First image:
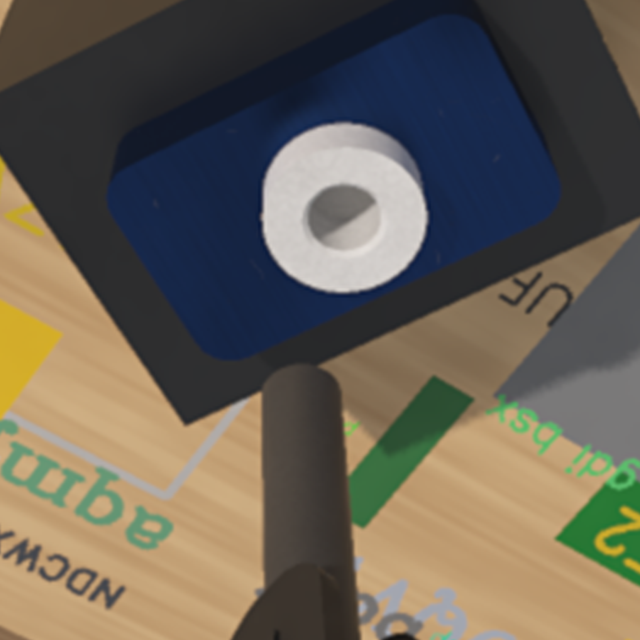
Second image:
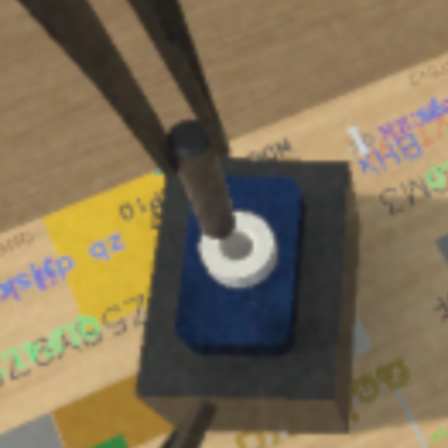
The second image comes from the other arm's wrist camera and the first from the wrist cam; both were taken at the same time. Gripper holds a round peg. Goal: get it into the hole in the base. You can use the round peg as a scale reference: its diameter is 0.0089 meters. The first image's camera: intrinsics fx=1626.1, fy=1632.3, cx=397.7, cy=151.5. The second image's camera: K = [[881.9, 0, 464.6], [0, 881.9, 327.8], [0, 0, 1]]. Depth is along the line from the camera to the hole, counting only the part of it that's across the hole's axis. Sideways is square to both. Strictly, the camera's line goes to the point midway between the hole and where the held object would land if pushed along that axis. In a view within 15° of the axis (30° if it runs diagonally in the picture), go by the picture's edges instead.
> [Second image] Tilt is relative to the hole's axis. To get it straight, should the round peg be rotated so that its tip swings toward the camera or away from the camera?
Toward the camera
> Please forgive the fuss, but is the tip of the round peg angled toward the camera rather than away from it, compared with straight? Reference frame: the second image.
No
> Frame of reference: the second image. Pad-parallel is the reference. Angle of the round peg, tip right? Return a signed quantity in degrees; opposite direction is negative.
-8
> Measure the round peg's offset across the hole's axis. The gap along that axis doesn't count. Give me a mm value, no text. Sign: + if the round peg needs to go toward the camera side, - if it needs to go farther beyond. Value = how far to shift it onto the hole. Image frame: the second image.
-7.7
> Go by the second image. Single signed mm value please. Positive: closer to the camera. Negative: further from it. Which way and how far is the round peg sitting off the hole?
7.7
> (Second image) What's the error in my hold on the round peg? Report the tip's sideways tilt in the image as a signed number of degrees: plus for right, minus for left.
-4°
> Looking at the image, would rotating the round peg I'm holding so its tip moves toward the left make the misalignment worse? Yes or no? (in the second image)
Yes
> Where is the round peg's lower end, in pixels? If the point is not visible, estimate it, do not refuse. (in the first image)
(301, 389)
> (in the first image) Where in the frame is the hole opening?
(344, 221)
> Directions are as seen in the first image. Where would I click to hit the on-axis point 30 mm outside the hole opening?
(353, 353)
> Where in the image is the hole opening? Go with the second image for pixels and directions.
(236, 244)
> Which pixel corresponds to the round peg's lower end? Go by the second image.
(219, 225)
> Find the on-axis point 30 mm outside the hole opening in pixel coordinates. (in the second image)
(212, 195)
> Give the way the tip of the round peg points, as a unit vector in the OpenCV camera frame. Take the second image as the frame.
[-0.13, 0.30, 0.95]
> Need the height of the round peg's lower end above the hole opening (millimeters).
28.7 mm
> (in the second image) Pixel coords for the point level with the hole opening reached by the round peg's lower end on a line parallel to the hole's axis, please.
(241, 269)
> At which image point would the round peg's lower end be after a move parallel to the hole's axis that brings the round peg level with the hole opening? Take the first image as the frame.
(299, 259)
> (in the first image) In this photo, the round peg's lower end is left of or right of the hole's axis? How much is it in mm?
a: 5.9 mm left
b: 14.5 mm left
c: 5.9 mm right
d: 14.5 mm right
a
